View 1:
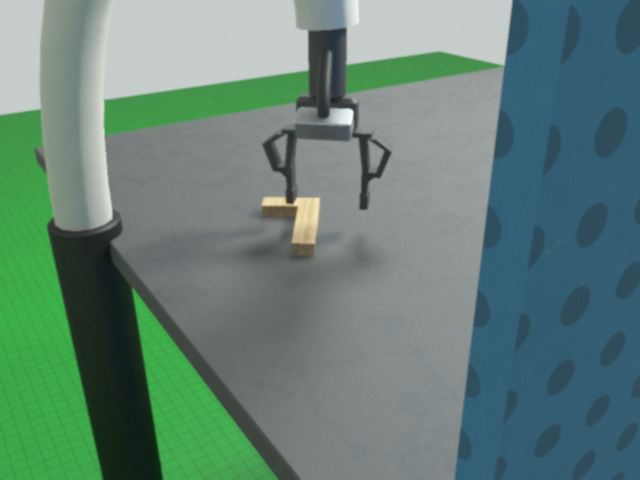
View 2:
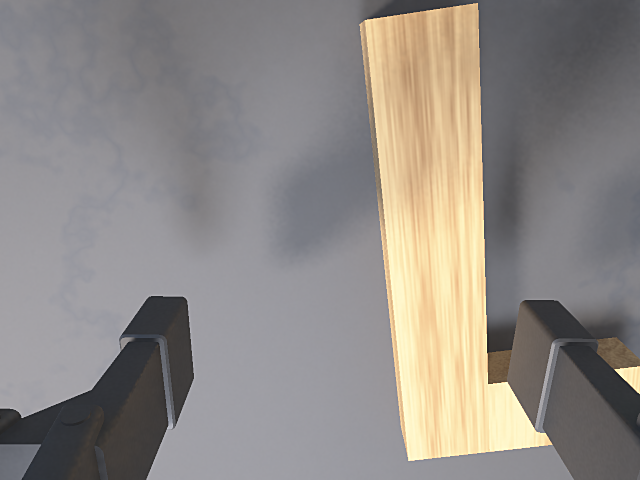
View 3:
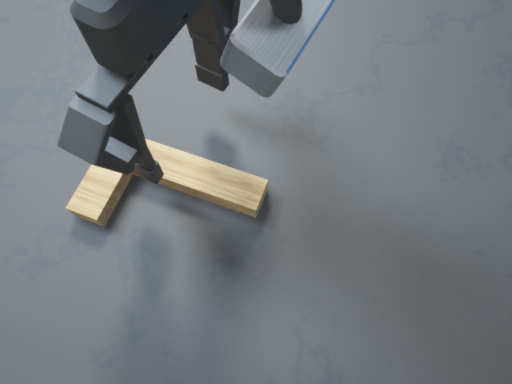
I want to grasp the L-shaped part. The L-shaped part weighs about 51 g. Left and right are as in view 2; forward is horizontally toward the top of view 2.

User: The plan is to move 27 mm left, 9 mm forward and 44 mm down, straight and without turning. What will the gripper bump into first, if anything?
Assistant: The L-shaped part
